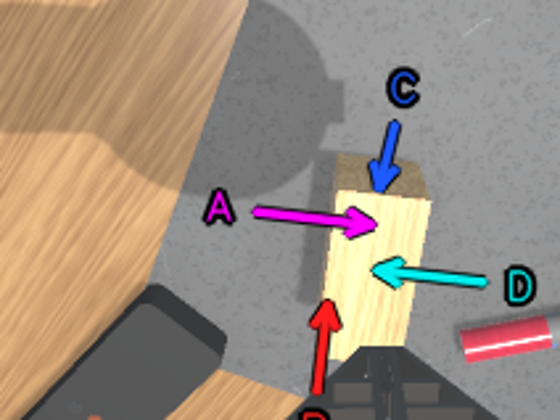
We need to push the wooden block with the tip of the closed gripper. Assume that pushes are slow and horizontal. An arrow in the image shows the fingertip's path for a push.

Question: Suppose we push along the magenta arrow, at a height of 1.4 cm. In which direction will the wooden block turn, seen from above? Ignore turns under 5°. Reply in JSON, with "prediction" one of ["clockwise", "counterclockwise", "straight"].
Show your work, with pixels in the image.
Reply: The push goes from (256, 212) to (370, 224).
In the image, it goes mostly right.
The center of mass is at (367, 258). Projected to the push's height, it's at (367, 249).
The push's line passes above the center of mass.
Pushing right, above the center of mass, turns it clockwise.
Answer: {"prediction": "clockwise"}
